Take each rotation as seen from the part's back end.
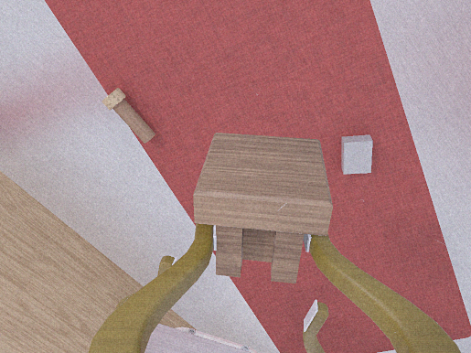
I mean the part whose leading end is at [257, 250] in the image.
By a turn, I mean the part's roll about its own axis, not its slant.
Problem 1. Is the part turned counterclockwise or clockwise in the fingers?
Clockwise
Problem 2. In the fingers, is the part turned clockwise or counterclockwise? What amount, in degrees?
Clockwise, 7 deg
